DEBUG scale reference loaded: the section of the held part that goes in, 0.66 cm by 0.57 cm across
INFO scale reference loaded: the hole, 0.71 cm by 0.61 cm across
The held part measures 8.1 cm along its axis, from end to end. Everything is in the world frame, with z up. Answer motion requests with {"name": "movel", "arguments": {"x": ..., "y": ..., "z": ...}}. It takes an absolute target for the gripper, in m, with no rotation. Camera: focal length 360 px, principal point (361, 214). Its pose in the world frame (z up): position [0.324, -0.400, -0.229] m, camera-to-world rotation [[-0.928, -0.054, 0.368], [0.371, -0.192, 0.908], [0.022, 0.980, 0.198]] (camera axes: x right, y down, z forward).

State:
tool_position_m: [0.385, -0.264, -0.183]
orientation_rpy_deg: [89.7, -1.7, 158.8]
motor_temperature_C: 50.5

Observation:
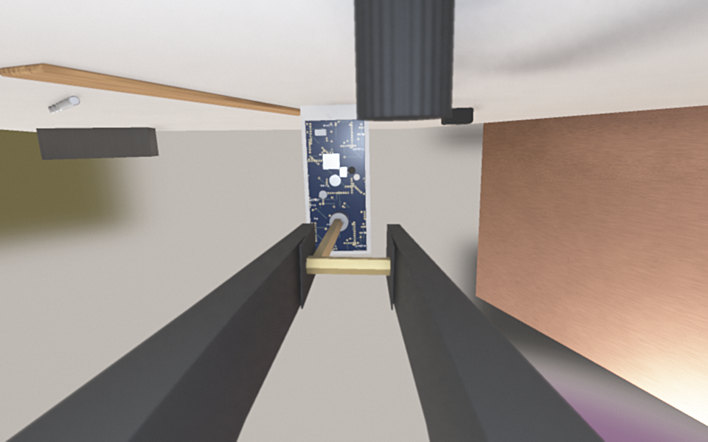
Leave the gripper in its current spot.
{"name": "movel", "arguments": {"x": 0.385, "y": -0.264, "z": -0.183}}

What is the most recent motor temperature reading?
50.5 C
